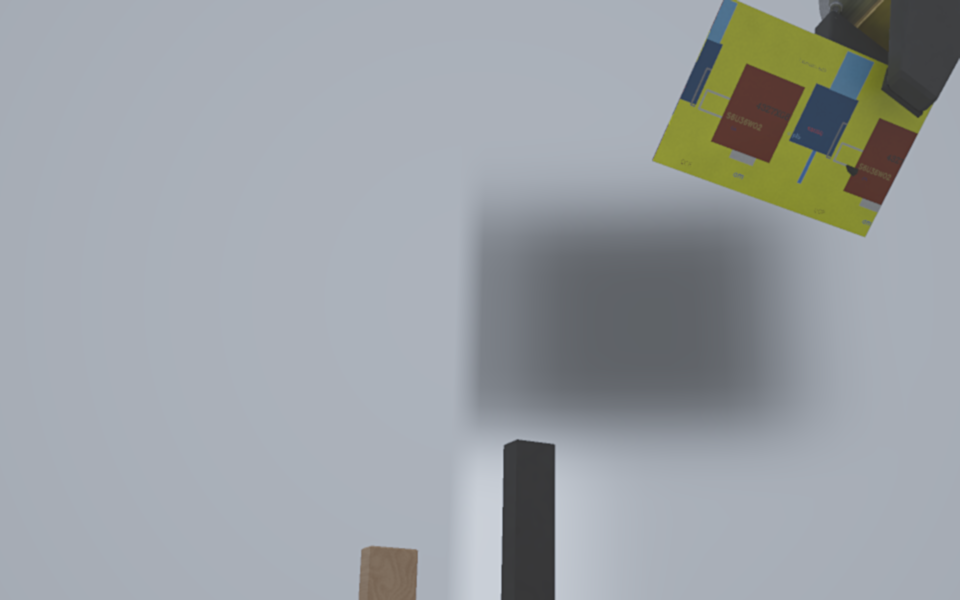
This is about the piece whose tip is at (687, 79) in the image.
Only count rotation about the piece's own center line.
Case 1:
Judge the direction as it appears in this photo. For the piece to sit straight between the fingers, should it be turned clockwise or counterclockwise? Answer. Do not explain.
clockwise
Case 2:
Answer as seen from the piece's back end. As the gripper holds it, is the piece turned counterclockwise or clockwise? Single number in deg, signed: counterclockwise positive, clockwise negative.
-31.9
